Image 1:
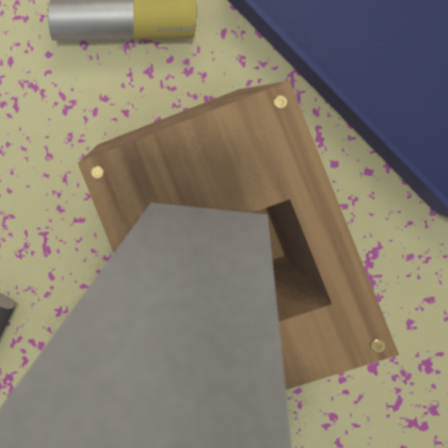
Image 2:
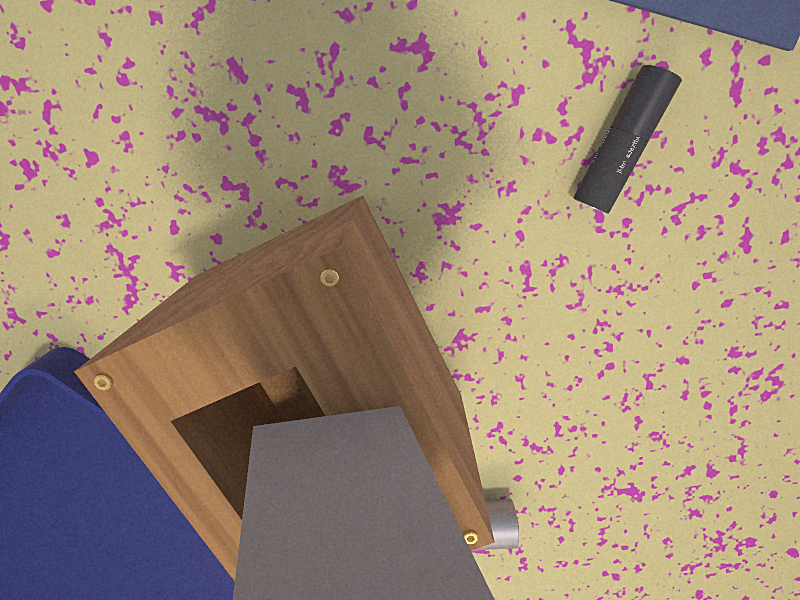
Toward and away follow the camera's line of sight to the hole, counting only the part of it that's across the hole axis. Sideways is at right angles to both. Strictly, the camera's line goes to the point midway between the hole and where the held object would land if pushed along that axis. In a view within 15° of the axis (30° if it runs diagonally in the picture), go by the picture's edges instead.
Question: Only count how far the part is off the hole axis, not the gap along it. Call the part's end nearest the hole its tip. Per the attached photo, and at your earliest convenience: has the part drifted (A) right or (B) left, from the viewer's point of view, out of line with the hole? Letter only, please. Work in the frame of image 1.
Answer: B
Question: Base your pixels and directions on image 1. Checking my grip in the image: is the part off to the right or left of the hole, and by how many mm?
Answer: Left, 13.3 mm
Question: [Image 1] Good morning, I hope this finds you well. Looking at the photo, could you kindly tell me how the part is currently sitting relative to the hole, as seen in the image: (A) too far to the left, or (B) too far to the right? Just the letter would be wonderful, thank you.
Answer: A
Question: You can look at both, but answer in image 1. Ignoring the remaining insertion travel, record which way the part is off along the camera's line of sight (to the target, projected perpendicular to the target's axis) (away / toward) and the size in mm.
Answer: Toward, 13.0 mm
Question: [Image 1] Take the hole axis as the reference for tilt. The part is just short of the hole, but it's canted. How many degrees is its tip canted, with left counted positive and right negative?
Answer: -13°
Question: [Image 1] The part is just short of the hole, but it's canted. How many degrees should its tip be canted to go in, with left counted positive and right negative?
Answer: +13°
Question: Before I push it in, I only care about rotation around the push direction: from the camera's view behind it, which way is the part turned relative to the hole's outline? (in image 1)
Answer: Clockwise
